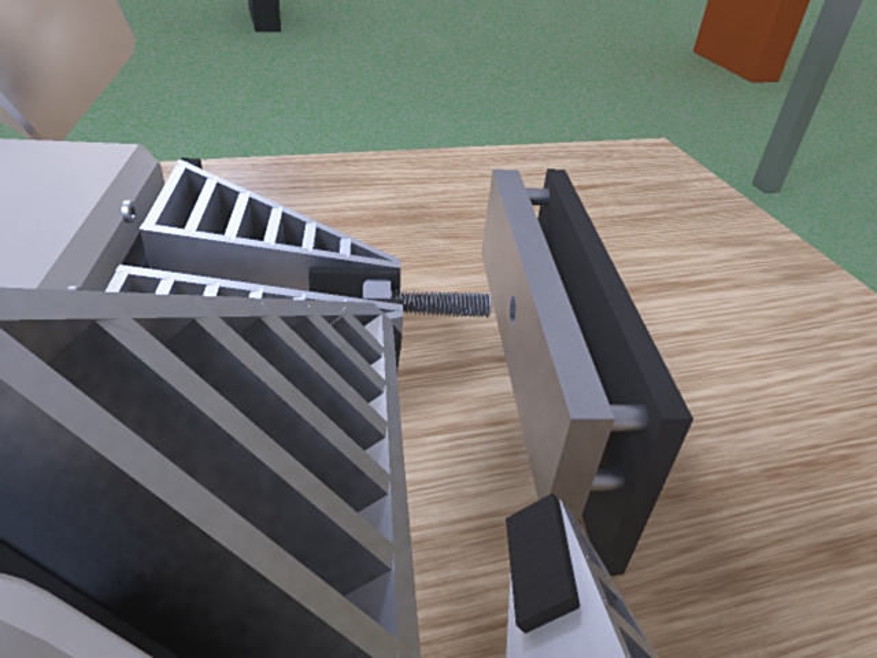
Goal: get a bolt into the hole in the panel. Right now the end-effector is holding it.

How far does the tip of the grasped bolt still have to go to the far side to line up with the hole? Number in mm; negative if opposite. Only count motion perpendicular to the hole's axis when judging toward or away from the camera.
7
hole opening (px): (512,309)
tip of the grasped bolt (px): (489,305)
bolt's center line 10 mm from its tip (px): (446,304)
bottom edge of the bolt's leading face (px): (489,318)
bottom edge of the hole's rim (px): (512,323)
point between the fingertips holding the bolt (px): (400,302)
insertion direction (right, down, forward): [0.99, 0.01, 0.10]
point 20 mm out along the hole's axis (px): (430,307)
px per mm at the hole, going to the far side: 0.9
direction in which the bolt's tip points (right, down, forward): [1.00, 0.03, 0.08]
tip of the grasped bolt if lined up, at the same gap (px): (484,308)
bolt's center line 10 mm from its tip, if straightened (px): (446,304)
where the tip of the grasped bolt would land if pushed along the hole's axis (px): (519,305)
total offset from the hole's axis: 7 mm
